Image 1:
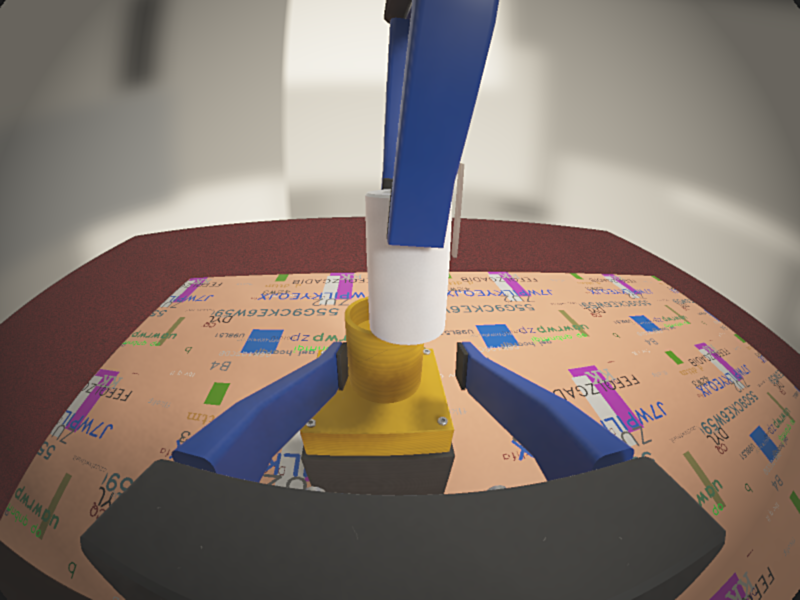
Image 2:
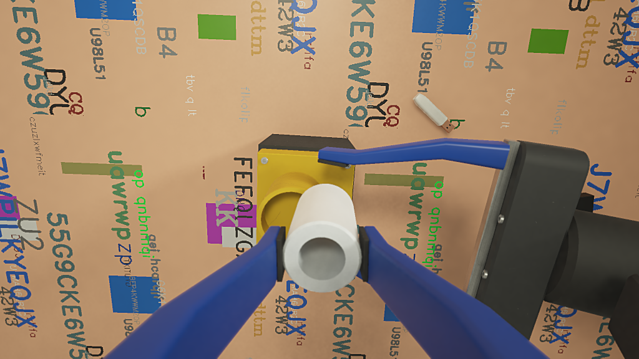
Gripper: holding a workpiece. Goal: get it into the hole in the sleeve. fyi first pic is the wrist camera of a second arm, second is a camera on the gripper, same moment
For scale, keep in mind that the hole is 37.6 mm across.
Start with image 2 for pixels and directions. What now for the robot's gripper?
Tilt the workpiece's rear end 3° right, pivoting on its tip. Shift the workpiece 20.4 mm left and 10.1 mm away from the camera. Then guide it straight in.
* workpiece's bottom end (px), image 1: x=407, y=324
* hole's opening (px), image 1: x=385, y=312
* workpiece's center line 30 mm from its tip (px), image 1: x=408, y=261
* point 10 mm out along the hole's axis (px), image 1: x=385, y=295
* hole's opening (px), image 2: x=291, y=220
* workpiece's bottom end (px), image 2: x=325, y=211
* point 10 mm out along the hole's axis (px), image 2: x=289, y=226
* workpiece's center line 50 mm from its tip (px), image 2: x=322, y=249
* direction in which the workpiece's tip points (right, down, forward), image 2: [0.04, -0.26, 0.97]
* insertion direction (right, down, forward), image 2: [0.00, -0.24, 0.97]
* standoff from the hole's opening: 5.5 mm
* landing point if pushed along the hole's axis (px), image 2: x=325, y=208
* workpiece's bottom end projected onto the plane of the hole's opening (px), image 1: x=406, y=334
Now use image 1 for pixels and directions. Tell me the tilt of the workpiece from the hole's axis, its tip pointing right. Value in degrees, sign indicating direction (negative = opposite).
+1
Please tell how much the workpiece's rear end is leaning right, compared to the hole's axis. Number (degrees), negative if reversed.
-1
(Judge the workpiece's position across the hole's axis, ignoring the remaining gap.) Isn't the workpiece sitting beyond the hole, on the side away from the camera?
No
